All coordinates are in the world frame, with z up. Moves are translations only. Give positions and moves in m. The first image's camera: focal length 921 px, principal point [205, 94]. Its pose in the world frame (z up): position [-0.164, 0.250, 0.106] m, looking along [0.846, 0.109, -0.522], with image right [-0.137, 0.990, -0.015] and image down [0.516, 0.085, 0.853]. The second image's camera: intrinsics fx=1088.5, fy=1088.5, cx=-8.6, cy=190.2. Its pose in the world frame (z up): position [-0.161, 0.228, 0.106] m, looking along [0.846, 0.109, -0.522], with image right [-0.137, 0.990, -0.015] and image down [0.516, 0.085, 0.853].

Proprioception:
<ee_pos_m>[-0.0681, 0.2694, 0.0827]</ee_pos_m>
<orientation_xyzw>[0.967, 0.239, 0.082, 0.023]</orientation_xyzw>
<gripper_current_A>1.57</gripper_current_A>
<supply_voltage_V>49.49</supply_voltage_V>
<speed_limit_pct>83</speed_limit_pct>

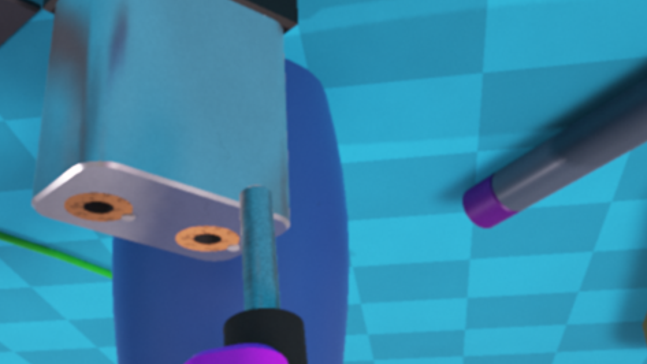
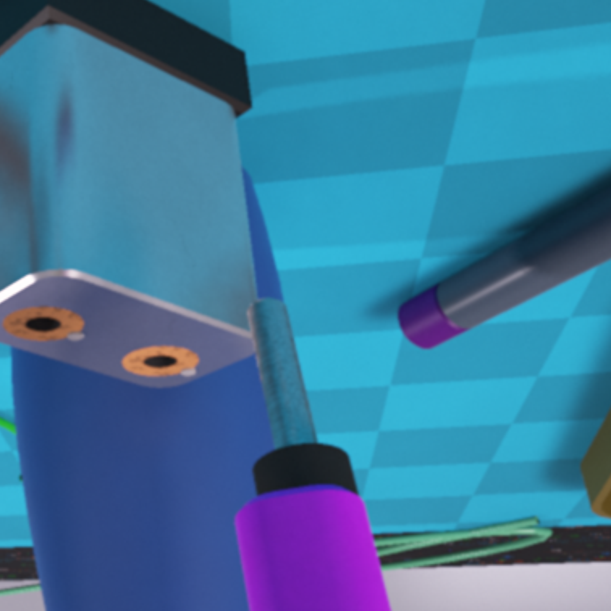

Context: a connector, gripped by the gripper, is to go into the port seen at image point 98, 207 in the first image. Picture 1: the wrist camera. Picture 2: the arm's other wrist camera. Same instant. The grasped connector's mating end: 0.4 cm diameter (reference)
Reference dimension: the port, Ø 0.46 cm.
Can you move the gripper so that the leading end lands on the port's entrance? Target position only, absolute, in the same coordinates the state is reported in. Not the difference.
[-0.0426, 0.2507, 0.0748]
